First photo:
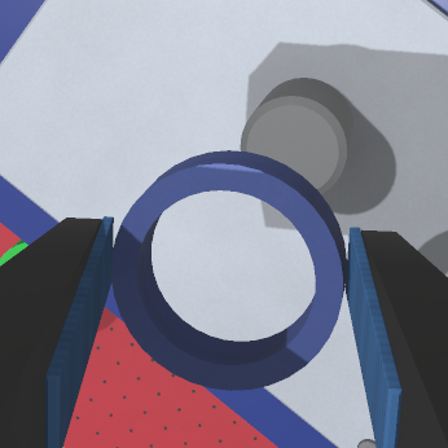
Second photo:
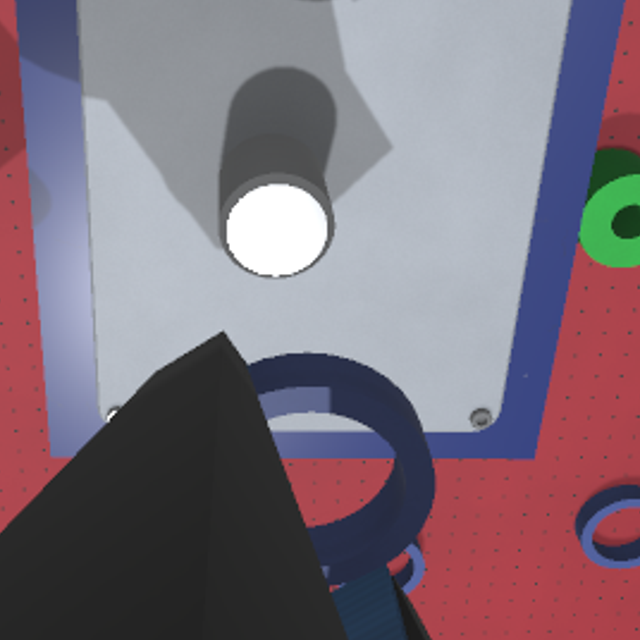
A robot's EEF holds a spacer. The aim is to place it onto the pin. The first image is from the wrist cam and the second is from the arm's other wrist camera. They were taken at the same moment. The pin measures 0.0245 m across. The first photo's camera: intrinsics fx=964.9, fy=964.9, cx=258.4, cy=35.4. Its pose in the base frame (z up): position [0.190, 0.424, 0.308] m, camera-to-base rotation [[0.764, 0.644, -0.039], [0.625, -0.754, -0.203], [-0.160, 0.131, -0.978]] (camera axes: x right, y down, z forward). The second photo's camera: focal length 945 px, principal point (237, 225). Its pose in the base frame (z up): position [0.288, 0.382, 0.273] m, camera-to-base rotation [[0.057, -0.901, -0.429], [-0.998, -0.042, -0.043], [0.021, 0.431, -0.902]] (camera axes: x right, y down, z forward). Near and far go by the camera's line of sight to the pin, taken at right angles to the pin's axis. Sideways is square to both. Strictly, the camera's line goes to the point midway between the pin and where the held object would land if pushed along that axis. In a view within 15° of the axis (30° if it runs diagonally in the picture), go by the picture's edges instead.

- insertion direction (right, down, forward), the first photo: [0.16, -0.13, 0.98]
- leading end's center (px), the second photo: (301, 455)
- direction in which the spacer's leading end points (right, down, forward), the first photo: [0.16, -0.13, 0.98]
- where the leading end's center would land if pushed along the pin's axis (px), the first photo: (292, 146)

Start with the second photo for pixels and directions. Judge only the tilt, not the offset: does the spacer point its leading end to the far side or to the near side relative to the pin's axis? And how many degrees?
0°
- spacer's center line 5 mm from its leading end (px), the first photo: (228, 271)
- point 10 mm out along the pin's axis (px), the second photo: (280, 253)
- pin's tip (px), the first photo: (292, 150)
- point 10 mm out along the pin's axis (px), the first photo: (286, 162)
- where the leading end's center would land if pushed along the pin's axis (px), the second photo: (273, 232)
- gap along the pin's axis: 71 mm
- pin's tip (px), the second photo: (277, 231)

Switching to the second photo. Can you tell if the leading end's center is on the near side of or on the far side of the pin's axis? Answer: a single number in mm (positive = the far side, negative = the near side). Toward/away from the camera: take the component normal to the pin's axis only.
0
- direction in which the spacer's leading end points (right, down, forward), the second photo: [-0.02, -0.43, 0.90]
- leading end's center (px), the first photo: (234, 259)
